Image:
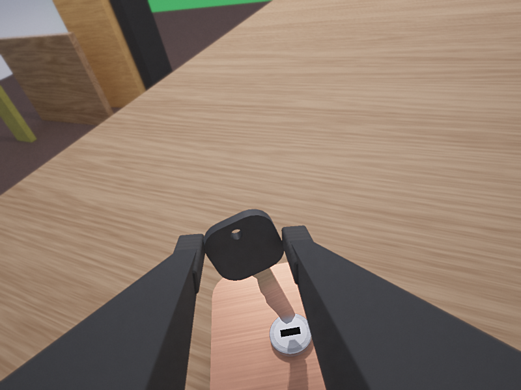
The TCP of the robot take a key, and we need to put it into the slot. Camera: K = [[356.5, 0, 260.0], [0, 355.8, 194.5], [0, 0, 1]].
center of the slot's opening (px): (290,332)
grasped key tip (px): (288,320)
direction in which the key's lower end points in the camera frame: [0.37, 0.75, 0.55]
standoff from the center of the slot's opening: 5.9 mm
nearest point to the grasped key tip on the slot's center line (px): (288,324)
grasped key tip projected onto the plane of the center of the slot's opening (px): (290,327)
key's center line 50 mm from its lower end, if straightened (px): (267,236)
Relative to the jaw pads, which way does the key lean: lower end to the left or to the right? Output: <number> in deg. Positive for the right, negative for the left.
20
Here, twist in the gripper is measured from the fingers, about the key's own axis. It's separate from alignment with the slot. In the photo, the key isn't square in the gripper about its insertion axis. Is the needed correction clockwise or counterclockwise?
Clockwise
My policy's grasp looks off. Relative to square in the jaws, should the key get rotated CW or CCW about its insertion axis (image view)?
CW
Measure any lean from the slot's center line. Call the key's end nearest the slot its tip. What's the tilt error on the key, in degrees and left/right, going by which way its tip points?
10° right
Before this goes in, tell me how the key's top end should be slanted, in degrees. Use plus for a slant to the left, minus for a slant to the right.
-10°
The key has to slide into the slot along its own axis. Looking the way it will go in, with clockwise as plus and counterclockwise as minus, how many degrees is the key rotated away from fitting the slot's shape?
-9°
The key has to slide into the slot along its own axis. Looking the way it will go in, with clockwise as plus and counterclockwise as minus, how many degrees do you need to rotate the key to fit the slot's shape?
+9°
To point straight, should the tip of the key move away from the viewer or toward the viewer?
away
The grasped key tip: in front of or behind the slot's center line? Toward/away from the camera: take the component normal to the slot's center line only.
behind
